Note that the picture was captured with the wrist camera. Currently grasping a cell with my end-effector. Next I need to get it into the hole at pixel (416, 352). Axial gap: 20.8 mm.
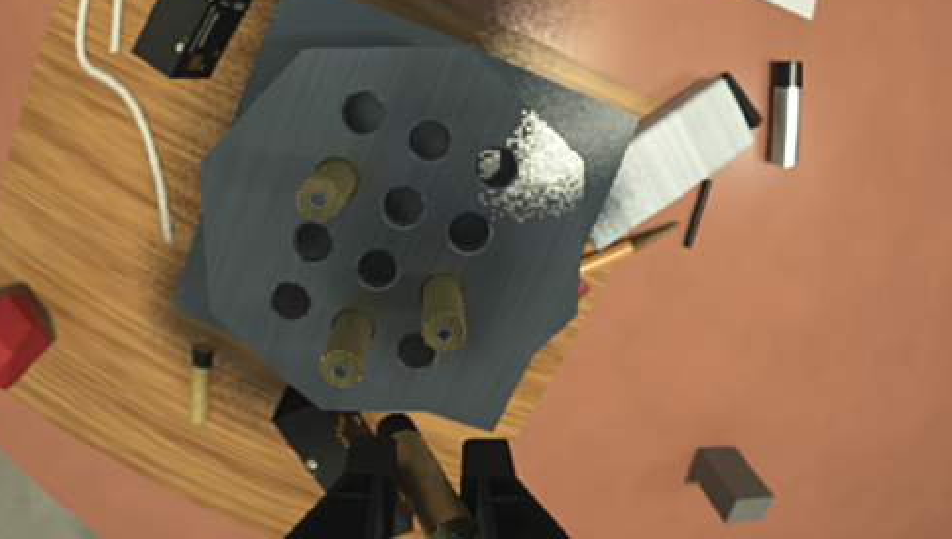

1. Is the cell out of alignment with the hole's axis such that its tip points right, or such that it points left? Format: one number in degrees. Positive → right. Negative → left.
-19

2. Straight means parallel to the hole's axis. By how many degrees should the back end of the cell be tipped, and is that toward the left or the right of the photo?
19°, toward the left.

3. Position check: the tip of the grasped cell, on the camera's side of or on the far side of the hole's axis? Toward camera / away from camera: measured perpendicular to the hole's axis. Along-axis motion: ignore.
far side

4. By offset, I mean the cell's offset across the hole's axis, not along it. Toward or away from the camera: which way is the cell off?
Away from the camera
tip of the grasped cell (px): (394, 428)
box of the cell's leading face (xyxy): [375, 412, 413, 444]
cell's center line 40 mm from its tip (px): (447, 524)
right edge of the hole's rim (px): (436, 353)
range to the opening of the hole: 17.5 cm
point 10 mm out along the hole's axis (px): (415, 368)
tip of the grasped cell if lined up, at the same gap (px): (414, 387)
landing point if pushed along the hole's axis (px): (398, 390)
